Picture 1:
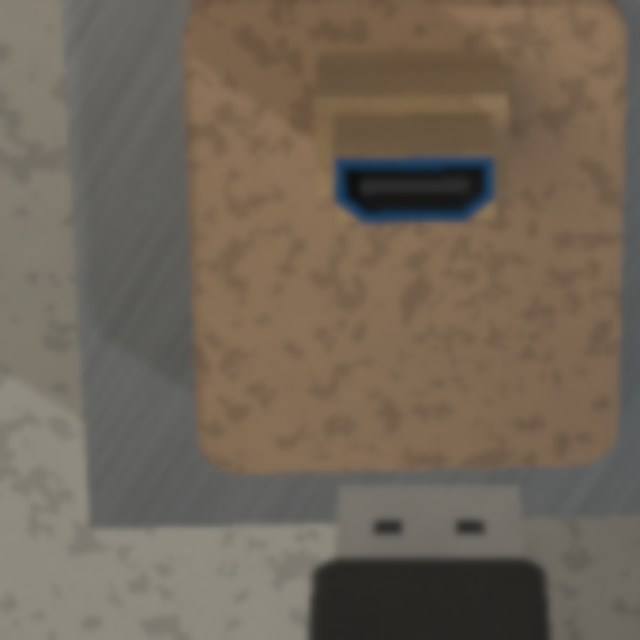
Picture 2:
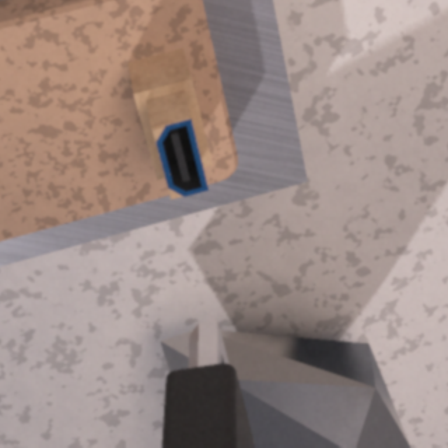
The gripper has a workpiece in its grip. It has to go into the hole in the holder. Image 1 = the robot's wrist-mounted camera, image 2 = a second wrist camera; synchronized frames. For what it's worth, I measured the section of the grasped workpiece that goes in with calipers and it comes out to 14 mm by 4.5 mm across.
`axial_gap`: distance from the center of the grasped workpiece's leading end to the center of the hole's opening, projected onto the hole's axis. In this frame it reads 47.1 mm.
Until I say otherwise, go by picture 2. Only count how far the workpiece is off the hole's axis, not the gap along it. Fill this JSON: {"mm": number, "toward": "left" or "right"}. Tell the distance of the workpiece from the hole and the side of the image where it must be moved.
{"mm": 2.2, "toward": "right"}

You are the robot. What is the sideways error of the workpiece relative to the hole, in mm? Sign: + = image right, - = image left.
-2.2 mm
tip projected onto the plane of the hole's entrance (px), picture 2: (169, 163)

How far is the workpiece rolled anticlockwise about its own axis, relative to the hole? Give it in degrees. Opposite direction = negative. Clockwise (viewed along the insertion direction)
0
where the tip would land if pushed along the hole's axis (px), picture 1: (413, 209)
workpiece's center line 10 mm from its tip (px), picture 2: (211, 415)
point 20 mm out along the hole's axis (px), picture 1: (420, 293)
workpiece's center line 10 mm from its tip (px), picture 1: (429, 612)
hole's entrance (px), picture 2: (181, 160)
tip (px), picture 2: (211, 357)
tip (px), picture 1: (429, 504)
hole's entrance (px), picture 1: (414, 189)
